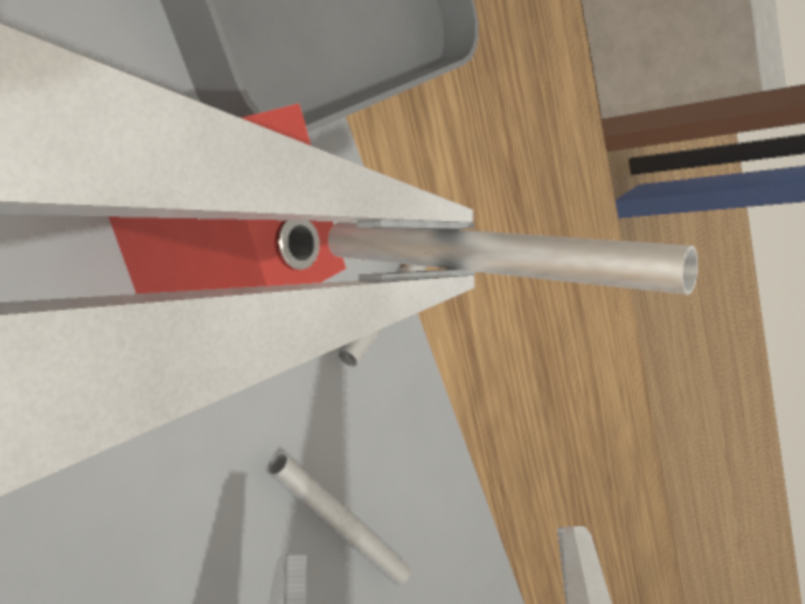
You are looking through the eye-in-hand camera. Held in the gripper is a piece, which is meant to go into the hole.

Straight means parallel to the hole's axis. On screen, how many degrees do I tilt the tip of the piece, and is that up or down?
7°, down
